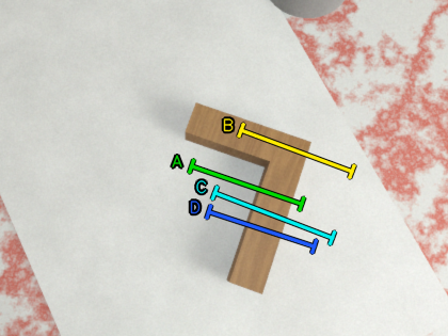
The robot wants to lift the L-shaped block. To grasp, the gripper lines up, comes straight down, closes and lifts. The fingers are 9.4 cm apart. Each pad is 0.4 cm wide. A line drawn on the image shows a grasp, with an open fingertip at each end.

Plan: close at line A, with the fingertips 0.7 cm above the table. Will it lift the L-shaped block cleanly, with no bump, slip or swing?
Yes
